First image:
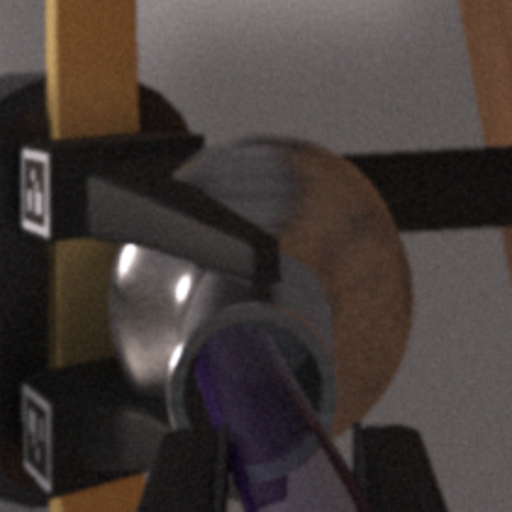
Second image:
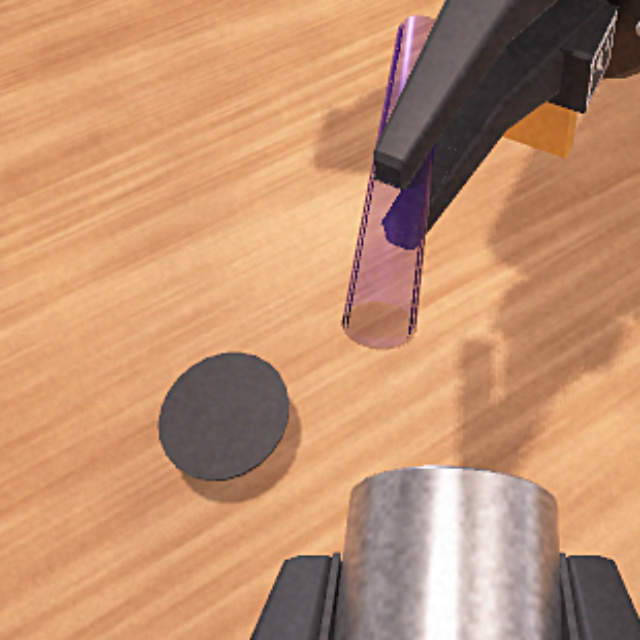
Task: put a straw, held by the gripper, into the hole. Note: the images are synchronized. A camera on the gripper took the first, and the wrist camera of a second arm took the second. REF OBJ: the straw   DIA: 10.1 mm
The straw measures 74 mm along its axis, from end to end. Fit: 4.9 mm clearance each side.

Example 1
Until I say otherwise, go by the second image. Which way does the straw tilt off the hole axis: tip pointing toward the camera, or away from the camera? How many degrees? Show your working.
Tip at (378, 326)
50 mm back along its center line: (411, 105)
If it were straight, that would be at (408, 60)
The difference has a component of 40.4 px away from the camera
At about 3.75 px/mm, that's 40.4 / 3.75 = 10.8 mm
Its tail end leans asin(10.8 / 50) = 12° that way, so its tip points toward the camera
So: toward, 12°
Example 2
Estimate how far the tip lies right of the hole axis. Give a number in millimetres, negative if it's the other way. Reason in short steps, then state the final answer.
Tip at (378, 326), hole at (453, 499)
Gap along the axis ≈ 21.4 mm
Pushed straight in, it lands at (360, 492)
Its miss has a component of 93.4 px left
Scale that way ≈ 8.37 px/mm
Offset = 93.4 / 8.37 = 11.2 mm
So: -11.2
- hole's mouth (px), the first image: (253, 392)
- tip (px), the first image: (237, 367)
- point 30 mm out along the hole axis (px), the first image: (244, 496)
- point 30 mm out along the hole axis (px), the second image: (463, 276)
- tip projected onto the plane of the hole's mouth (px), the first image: (245, 312)
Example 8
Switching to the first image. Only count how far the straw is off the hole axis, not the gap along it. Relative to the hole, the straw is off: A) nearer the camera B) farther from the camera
A
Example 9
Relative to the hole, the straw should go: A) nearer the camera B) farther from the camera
B
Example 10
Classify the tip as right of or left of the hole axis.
left
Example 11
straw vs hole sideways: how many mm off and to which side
2.4 mm, left
